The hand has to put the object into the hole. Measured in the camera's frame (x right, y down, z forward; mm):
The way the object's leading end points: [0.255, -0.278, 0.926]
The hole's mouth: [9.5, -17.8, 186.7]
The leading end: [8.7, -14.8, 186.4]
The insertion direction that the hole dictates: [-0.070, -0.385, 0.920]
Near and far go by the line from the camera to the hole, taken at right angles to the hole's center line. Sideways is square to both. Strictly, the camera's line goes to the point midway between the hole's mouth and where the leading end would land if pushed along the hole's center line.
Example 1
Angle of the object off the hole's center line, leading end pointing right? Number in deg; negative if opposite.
15
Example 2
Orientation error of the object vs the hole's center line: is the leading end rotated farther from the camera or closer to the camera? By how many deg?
farther, 12 deg
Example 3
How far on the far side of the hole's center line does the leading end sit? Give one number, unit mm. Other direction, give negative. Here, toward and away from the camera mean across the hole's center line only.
2.1
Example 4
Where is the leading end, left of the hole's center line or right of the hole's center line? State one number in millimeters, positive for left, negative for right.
1.8
